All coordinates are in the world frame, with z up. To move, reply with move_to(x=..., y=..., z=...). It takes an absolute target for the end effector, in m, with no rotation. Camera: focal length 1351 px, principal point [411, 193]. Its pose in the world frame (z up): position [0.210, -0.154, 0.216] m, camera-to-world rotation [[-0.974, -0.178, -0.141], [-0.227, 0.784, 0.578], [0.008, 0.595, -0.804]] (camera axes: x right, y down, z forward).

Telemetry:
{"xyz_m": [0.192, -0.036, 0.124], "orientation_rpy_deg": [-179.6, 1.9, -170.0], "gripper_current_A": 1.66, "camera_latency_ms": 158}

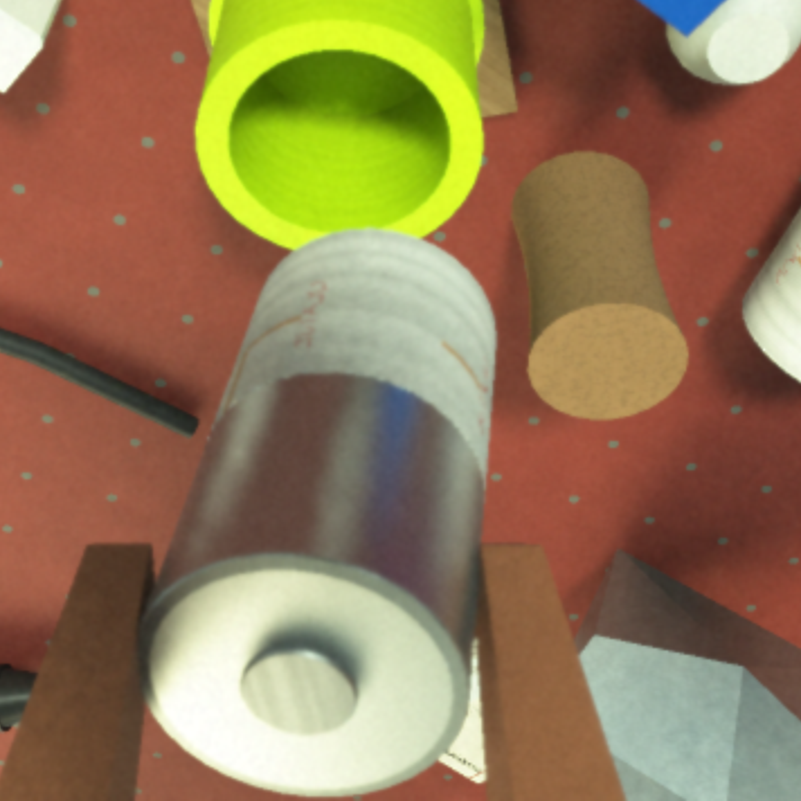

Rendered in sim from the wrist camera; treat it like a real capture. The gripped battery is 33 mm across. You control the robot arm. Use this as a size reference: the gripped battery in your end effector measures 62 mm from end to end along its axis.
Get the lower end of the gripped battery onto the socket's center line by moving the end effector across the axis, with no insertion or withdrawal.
move_to(x=0.199, y=-0.042, z=0.124)
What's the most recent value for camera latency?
158 ms
